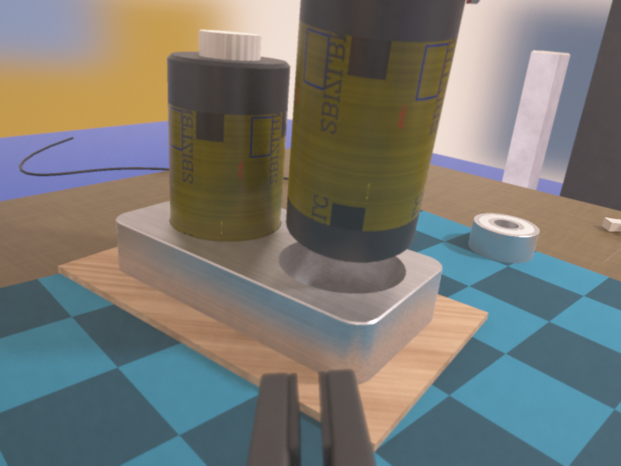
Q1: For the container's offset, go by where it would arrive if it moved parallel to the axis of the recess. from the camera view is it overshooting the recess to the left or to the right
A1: to the right

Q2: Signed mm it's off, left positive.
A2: -1.6 mm

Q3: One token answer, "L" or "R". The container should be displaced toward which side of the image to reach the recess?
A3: L

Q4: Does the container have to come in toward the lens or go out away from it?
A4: in

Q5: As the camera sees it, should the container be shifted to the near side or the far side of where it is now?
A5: the near side

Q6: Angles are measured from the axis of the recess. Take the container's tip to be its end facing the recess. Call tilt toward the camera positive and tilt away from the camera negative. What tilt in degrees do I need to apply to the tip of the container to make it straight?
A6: +9°

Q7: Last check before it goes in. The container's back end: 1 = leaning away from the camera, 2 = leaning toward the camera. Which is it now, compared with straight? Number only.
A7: 2

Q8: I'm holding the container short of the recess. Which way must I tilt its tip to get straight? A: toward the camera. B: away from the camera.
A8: A
